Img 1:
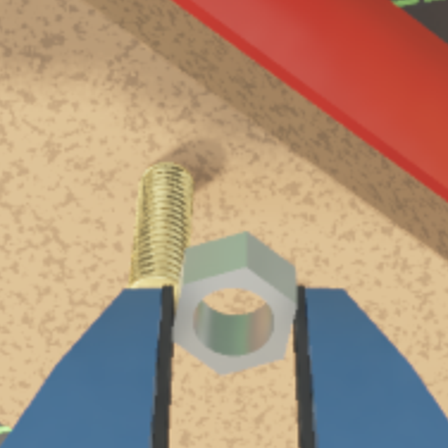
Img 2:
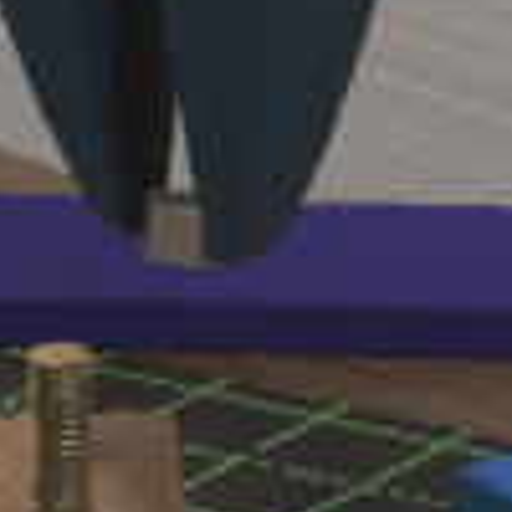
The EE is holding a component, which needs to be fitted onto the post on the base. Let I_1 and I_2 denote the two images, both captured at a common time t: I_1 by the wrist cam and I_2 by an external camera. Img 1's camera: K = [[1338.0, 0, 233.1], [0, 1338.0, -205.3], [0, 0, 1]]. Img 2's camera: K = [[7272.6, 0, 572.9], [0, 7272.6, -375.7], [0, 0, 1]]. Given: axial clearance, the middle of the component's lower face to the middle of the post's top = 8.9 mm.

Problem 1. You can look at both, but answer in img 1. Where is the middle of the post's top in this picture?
(157, 300)
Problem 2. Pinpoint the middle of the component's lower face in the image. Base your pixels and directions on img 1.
(234, 281)
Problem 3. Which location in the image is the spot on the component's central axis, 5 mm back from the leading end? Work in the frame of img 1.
(233, 321)
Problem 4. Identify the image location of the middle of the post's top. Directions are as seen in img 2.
(59, 352)
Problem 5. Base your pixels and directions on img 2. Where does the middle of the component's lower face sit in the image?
(197, 254)
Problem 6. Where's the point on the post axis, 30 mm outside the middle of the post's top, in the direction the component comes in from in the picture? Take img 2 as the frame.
(56, 39)
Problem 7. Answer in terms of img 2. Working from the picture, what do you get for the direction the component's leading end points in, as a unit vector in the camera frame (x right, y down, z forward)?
[-0.05, 0.98, 0.17]
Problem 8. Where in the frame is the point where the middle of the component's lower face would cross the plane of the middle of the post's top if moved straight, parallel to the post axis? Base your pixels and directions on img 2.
(198, 345)
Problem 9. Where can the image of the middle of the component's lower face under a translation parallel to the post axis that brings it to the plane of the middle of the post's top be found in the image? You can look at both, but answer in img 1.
(235, 213)
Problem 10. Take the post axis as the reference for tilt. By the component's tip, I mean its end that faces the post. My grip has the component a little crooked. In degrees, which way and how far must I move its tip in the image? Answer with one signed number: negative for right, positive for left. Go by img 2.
-3°
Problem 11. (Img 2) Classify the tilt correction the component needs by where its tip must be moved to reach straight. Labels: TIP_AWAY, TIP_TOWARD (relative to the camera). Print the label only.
TIP_AWAY
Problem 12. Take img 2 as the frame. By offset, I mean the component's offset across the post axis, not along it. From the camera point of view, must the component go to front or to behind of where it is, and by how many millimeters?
To front, 2 mm
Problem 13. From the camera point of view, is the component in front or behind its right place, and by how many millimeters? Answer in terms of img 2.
Behind, 2 mm
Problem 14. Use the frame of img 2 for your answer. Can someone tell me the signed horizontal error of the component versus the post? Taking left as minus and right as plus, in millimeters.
+13 mm
